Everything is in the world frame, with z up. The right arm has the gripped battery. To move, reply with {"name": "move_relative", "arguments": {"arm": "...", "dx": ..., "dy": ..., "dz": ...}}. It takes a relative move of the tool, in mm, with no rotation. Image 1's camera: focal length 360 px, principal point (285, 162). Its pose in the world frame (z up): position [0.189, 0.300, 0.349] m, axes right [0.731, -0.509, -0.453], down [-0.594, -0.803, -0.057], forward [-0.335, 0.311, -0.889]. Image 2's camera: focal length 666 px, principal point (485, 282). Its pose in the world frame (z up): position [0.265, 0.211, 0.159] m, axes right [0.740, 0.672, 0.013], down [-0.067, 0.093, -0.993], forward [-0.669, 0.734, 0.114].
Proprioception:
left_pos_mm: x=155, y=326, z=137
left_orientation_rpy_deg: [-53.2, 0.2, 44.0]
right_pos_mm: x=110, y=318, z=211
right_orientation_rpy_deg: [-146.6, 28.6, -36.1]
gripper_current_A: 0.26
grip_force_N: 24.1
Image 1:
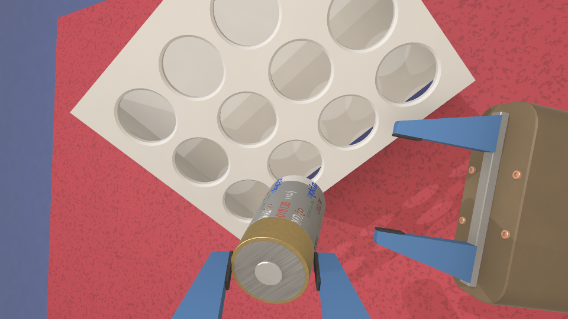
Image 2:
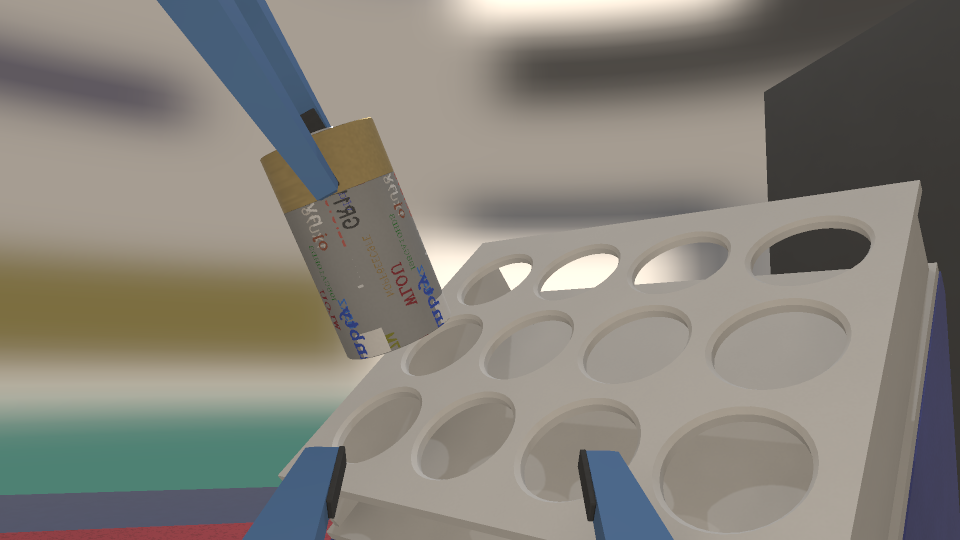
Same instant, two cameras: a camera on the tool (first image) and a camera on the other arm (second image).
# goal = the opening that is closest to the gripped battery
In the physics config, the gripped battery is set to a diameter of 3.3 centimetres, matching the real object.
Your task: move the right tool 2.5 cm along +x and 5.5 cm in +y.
{"name": "move_relative", "arguments": {"arm": "right", "dx": 25, "dy": 55, "dz": 0}}
